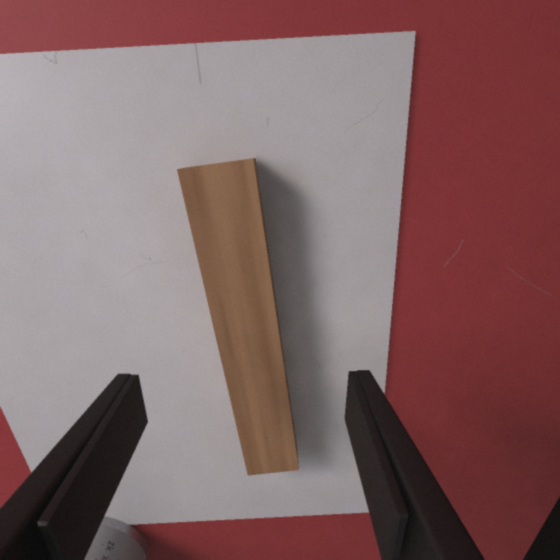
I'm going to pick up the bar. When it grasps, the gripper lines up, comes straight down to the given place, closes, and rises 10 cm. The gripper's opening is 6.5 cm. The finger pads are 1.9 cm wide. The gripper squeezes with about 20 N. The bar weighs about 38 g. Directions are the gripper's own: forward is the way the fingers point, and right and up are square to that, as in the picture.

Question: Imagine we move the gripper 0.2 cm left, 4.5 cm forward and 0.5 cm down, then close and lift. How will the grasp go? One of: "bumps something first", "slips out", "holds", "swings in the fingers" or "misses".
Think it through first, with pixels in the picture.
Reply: Open fingertips: (178, 337) and (321, 336)
Their height above the table: 0.7 cm
Way in: clear.
The fingers overlap it by 0.8 cm from their tips.
Width at the pads: 2.9 cm
Once gripped, the pads press on it head-on.
Weight: about 38 g
Center of mass: (251, 339), 0.2 cm horizontally from the middle of where it's gripped
The pads can hold that.
Answer: holds

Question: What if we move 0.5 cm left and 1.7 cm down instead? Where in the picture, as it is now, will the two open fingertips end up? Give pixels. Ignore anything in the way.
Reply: (138, 437) and (329, 434)

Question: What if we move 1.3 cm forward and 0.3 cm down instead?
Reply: (158, 380) and (338, 377)

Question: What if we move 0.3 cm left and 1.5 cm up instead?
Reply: (127, 358) and (340, 355)

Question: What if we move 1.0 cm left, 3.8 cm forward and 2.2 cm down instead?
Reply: (161, 378) and (304, 376)

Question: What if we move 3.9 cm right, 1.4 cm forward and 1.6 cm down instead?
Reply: (267, 402) and (437, 399)
